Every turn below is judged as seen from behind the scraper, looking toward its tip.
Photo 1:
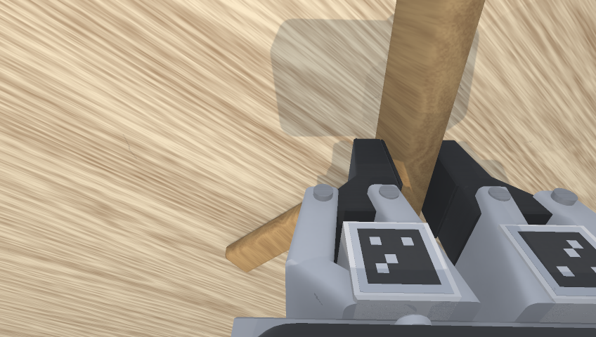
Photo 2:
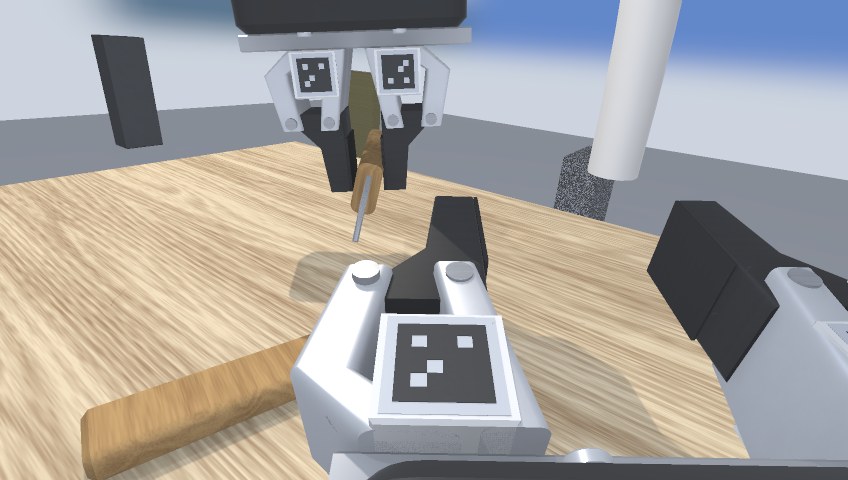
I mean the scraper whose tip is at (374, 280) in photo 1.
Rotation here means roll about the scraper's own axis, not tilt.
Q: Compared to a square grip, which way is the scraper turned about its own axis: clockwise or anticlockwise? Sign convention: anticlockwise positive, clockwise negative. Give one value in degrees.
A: 16
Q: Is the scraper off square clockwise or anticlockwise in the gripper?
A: Anticlockwise
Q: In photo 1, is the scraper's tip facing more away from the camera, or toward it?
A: Away
